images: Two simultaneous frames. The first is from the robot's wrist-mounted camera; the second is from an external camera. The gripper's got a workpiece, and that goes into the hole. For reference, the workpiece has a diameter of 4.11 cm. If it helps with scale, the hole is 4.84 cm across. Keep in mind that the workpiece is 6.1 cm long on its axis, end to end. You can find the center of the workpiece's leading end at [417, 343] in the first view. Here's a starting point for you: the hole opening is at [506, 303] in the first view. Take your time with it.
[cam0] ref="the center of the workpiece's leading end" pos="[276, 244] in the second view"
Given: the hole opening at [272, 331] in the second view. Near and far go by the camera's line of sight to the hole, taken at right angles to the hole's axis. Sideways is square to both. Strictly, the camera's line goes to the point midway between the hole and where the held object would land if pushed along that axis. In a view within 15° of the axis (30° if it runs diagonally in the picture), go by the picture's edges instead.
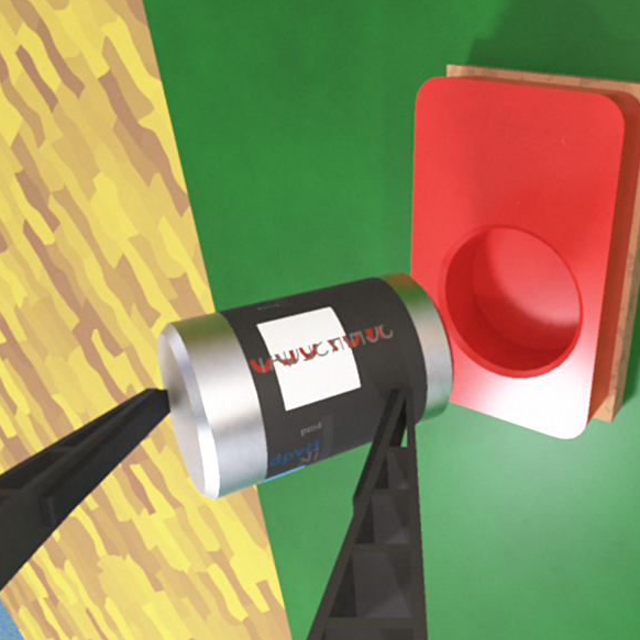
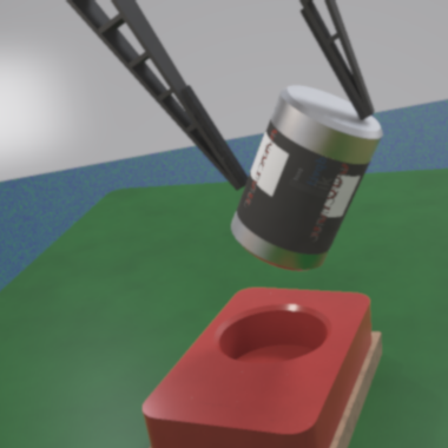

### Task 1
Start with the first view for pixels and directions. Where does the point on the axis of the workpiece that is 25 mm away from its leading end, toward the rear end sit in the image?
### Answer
[331, 369]
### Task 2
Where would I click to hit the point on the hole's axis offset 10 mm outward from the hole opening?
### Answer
[492, 313]
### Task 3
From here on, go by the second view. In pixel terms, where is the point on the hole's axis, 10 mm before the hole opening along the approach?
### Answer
[270, 311]
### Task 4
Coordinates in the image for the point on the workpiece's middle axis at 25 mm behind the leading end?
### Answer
[299, 192]
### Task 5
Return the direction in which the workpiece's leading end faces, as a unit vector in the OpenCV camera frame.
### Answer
[-0.36, 0.80, 0.47]
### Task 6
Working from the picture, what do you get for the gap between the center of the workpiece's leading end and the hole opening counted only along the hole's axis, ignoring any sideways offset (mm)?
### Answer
41.6
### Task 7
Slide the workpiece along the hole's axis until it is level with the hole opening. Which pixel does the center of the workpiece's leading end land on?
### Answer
[286, 332]
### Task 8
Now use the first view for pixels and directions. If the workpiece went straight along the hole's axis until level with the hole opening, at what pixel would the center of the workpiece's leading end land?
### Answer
[488, 298]
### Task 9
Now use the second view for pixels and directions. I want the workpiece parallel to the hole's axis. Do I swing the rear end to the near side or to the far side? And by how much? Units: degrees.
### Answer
7 degrees to the far side
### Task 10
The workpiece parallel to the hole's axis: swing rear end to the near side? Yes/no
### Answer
no
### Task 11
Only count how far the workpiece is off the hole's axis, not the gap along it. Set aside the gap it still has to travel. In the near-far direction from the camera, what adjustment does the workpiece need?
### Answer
Move it farther from the camera.
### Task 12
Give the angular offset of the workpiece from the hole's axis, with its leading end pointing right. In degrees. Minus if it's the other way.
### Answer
-26
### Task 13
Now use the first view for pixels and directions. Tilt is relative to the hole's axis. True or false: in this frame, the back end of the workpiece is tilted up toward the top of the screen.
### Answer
True
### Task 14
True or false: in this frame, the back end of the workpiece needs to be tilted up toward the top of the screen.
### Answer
False
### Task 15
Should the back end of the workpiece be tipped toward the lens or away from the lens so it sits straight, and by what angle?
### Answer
Toward the lens, 22°
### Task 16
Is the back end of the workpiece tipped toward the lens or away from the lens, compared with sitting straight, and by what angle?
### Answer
Away from the lens, 22°
